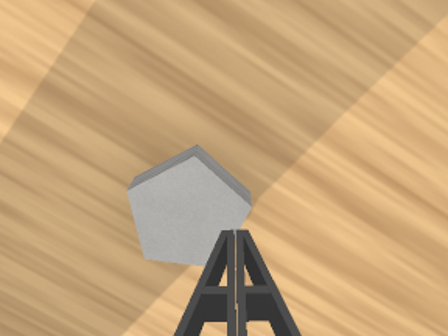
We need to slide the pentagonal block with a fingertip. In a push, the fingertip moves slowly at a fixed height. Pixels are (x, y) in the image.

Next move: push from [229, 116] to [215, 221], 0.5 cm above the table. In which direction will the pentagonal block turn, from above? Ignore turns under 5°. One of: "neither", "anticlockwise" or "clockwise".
clockwise
